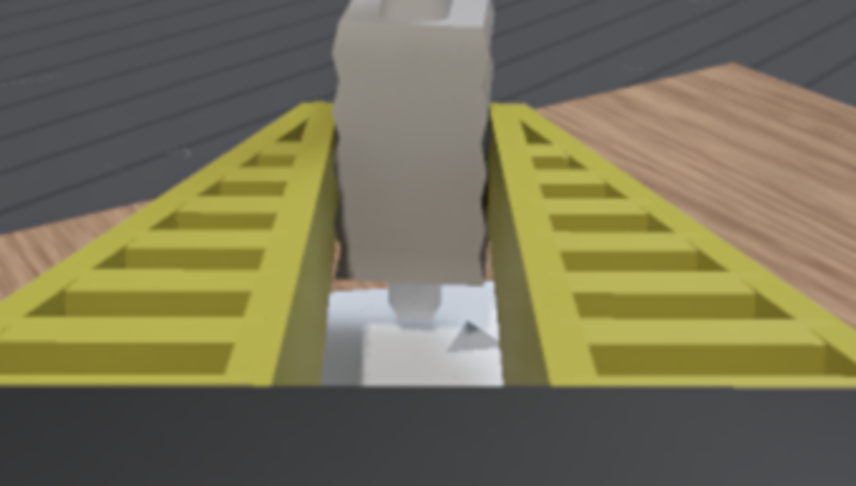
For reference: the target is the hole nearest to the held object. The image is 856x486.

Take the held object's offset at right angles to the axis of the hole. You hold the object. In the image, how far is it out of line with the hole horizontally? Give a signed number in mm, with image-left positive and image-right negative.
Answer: +6 mm
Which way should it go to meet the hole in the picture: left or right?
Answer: Right
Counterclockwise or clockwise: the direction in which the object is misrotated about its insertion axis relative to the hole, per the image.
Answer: clockwise
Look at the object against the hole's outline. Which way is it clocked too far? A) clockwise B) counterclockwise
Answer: A
